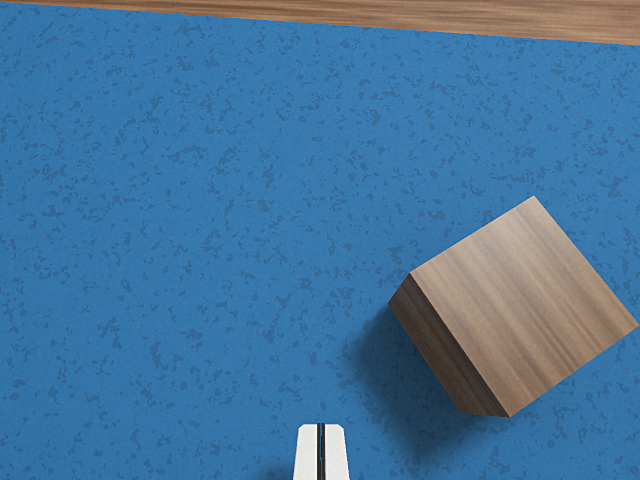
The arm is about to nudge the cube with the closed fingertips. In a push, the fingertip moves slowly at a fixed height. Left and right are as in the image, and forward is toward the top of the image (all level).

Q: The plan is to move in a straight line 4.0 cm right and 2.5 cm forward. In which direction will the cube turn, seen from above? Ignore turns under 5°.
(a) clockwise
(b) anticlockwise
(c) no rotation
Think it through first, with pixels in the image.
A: The push goes from (320, 431) to (463, 336).
In the image, it goes mostly right.
The center of mass is at (494, 312). Projected to the push's height, it's at (505, 307).
The push's line passes through the center of mass.
Pushing right, through the center of mass, slides it with almost no turn.
Answer: c
